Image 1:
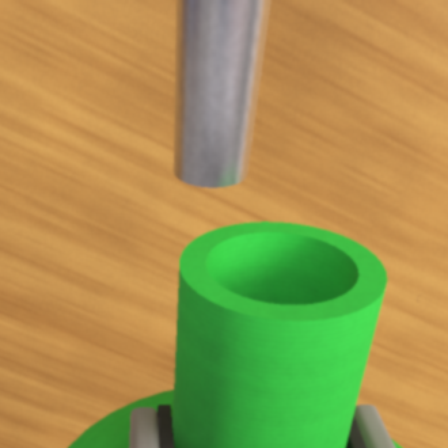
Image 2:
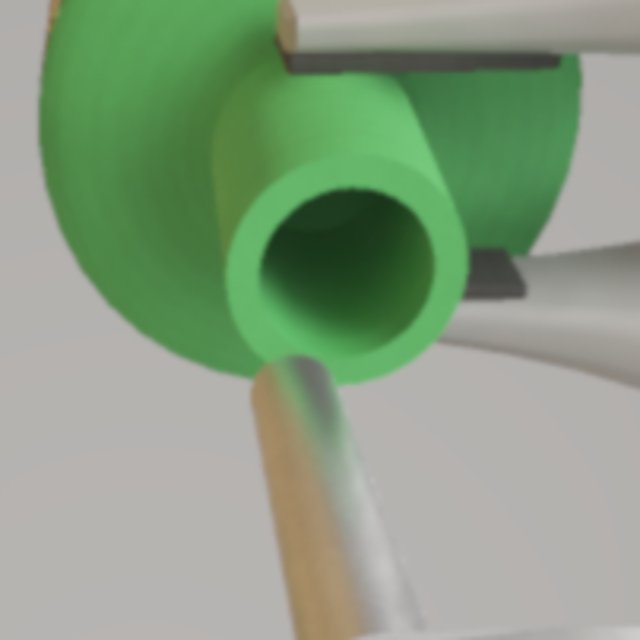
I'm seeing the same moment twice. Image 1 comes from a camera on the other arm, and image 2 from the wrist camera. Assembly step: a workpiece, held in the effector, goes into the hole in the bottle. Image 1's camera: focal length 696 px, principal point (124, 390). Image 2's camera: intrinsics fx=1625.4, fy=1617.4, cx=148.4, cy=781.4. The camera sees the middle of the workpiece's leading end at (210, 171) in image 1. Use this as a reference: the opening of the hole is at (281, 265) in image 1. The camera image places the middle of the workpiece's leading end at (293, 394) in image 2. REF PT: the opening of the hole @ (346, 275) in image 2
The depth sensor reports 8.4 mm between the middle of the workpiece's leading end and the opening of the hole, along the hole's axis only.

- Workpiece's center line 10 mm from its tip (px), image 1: (217, 71)
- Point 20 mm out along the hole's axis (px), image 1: (310, 64)
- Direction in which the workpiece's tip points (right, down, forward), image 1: [0.01, 0.75, 0.66]
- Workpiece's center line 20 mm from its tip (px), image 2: (324, 506)
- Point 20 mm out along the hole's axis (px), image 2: (372, 372)
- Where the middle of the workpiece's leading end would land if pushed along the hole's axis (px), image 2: (285, 354)
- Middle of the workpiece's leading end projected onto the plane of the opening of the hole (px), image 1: (205, 244)
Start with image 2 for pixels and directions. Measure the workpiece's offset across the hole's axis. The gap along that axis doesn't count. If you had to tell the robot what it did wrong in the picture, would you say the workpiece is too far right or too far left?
I'd say it's too far left.
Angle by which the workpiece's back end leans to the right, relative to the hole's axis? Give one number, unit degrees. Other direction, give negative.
+3
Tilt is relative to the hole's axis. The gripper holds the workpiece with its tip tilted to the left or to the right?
The tip is tilted to the left.
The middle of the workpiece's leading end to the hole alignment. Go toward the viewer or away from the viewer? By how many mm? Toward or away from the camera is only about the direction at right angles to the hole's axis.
6.0 mm toward
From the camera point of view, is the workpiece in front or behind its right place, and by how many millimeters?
Behind, 6.0 mm
